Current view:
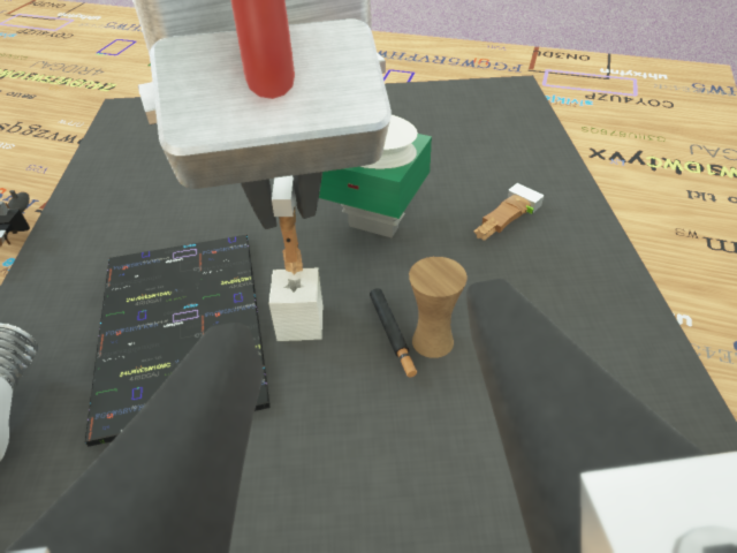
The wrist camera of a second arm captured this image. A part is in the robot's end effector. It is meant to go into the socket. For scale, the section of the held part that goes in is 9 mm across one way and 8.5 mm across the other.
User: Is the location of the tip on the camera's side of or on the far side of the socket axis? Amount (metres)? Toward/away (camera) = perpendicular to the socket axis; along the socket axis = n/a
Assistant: 0.0112 m to the far side

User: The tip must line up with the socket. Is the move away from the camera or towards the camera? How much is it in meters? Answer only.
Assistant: 0.0112 m towards

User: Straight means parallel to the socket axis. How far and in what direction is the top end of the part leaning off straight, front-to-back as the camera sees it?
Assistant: 3° toward the camera

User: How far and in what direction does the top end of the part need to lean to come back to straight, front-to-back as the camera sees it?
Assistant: 3° away from the camera

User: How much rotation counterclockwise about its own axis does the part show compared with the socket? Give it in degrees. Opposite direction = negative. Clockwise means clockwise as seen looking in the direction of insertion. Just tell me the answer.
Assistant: -1

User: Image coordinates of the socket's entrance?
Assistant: [294, 284]

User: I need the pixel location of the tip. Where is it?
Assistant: [294, 269]

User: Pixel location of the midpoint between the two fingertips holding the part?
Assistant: [287, 217]

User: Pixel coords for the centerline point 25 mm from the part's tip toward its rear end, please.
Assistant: [289, 234]

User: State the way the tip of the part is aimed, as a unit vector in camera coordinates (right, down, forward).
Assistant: [0.00, 0.68, 0.73]

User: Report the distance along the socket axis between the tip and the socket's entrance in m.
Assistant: 0.0004 m

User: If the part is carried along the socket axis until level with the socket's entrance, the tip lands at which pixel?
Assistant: [294, 269]

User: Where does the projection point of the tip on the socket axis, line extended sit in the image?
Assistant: [294, 284]

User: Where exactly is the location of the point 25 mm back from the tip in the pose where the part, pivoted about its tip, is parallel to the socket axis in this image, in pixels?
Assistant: [288, 232]

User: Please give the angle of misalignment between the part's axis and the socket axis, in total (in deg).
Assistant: 3
